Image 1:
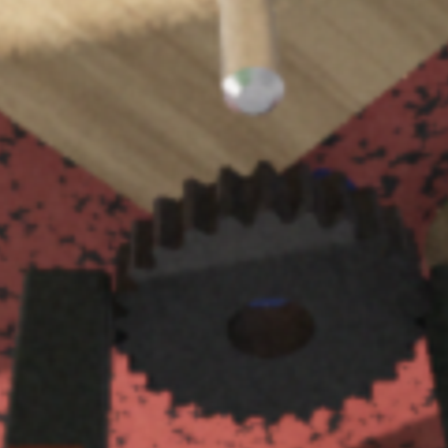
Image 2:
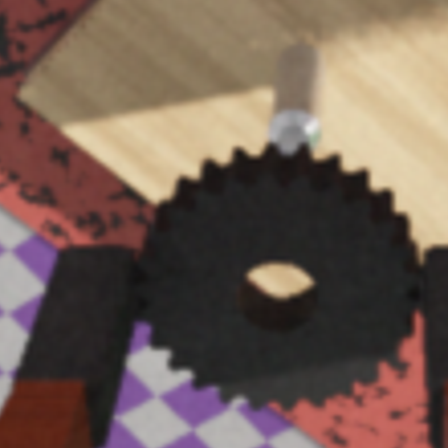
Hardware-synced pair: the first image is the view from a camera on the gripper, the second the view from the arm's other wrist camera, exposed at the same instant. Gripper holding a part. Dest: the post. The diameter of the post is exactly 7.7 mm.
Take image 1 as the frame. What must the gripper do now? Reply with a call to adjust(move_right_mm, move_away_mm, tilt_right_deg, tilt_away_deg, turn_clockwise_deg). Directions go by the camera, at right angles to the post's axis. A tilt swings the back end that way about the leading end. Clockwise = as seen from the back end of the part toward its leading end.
adjust(0.1, -0.1, 0, 0, 0)
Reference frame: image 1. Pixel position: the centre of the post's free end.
(253, 98)
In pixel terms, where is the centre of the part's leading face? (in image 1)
(266, 277)
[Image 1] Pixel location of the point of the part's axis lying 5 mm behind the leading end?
(269, 311)
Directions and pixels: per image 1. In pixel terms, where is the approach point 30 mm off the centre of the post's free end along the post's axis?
(266, 266)
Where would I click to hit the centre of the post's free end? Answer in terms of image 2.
(293, 139)
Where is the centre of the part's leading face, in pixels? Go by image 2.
(281, 262)
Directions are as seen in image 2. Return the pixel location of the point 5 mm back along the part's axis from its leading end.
(278, 286)
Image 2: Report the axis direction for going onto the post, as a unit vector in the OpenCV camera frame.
[0.00, -0.43, 0.90]
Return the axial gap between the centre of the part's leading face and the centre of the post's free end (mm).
31.6 mm
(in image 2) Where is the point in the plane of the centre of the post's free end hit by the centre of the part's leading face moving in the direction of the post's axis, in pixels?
(294, 138)
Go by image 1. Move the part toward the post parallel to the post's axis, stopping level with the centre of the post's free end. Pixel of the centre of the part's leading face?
(253, 99)
